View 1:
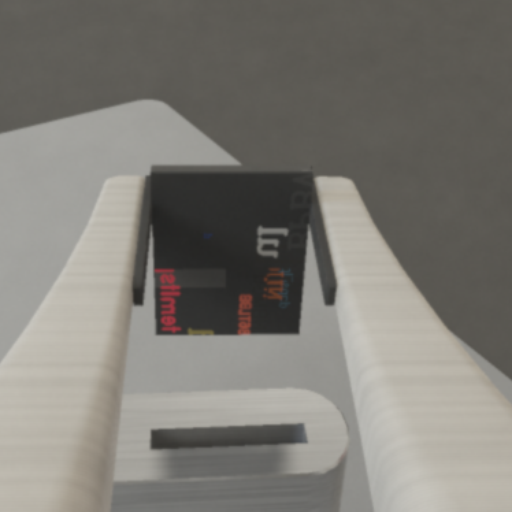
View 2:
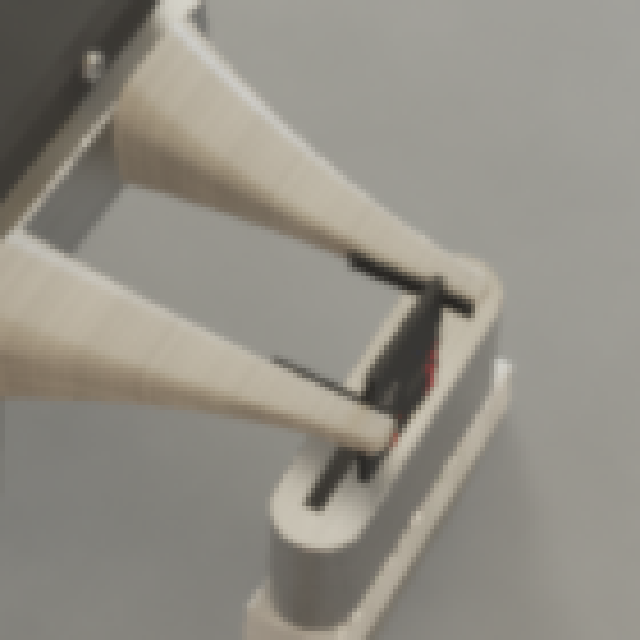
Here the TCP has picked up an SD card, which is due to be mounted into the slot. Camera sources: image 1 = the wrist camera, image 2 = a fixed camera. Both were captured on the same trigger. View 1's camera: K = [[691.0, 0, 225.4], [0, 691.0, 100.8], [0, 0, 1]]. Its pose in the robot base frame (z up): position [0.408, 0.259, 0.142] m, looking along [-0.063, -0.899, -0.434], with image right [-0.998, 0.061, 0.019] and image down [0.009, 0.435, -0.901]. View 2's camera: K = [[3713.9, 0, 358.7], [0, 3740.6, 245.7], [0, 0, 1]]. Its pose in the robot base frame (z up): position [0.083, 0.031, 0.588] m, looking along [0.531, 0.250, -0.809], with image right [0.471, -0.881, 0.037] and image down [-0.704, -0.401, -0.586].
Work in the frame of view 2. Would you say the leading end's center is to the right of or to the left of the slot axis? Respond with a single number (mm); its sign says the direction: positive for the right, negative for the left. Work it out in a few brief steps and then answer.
Leading end at (396, 433), slot at (346, 454)
Gap along the axis ≈ 13.8 mm
Pushed straight in, it lands at (392, 477)
Its miss has a component of 48.2 px to the right
Scale that way ≈ 5.74 px/mm
Offset = 48.2 / 5.74 = 8.4 mm
Final answer: 8.4
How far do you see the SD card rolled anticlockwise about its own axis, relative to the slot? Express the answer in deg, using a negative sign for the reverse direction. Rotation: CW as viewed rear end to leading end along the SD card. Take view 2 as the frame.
-2
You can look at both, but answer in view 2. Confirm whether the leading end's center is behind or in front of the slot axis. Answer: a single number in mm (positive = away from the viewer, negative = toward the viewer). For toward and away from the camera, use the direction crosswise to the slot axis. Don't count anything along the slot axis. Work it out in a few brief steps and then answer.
View 2: leading end at (396, 433), slot at (346, 454)
View 1: leading end at (227, 331), slot at (228, 436)
Let g be the gap along the axis, d the offset away from view 2's camera, and s the offset to the right in view 2
s ≈ 8.4 mm
In view 2 it looks 4.1 mm out along the axis: 0.54 g + 0.84 d - 0.01 s = 4.1
In view 1 it looks 15.8 mm out along the axis: 0.62 g - 0.39 d + 0.68 s = 15.8
Solving: g = 13.8 mm, d = -3.9 mm
Final answer: -3.9
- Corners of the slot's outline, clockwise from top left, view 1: (150, 429), (304, 423), (308, 443), (149, 449)
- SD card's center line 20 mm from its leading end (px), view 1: (230, 234)
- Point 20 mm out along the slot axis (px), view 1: (231, 345)
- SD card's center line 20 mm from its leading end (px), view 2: (401, 367)
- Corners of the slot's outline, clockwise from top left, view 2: (371, 395), (390, 404), (320, 514), (301, 504)
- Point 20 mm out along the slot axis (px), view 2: (350, 390)
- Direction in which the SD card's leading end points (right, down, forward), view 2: [-0.04, 0.59, 0.81]
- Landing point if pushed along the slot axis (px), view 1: (226, 390)
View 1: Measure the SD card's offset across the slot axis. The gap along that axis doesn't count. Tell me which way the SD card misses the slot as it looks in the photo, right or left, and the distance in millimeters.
Left, 0.7 millimeters
